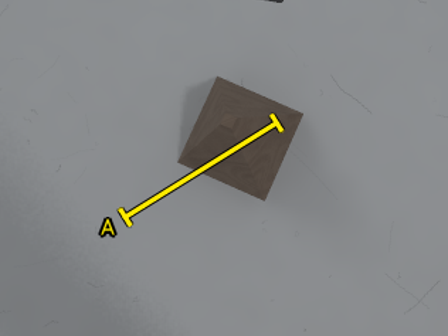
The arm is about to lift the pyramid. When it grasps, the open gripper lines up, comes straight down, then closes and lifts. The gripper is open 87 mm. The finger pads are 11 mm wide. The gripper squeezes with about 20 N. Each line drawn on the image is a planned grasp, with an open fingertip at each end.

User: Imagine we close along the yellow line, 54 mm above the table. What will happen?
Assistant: A finger catches its edge, and pushes it aside.
